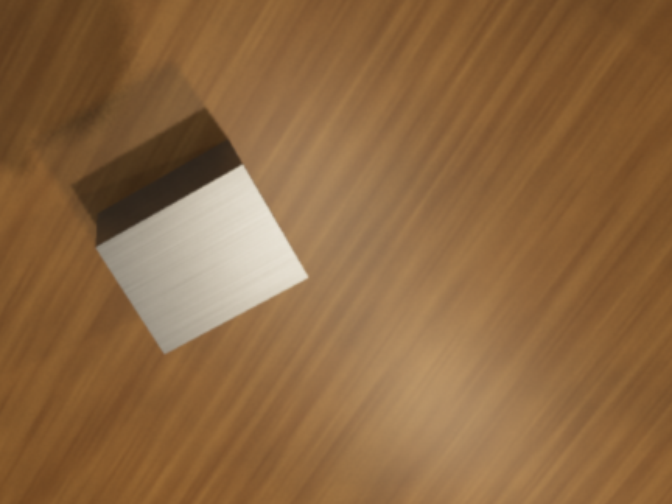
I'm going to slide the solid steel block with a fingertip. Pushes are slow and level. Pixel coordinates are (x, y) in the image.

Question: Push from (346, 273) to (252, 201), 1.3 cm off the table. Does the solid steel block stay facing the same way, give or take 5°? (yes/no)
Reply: no
